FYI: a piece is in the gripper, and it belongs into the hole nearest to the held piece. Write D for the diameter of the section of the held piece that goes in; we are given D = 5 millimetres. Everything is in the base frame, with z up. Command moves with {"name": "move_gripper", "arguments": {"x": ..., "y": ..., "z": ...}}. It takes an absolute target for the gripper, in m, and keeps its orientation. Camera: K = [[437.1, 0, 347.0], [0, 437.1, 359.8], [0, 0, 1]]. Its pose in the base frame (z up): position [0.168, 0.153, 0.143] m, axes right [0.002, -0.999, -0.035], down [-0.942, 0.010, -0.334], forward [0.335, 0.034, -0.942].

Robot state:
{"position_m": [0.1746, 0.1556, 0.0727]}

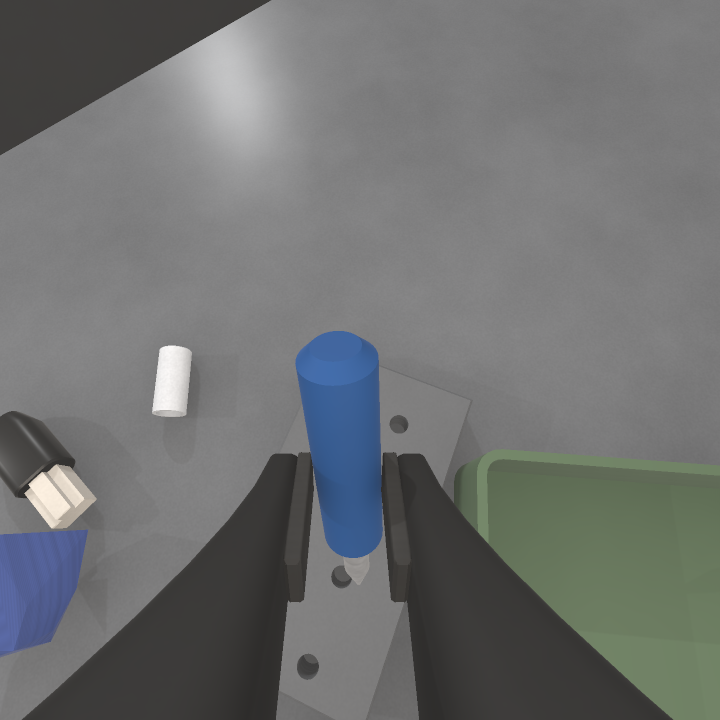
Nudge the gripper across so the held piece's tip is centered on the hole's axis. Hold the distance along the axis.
{"name": "move_gripper", "arguments": {"x": 0.1726, "y": 0.1605, "z": 0.0727}}
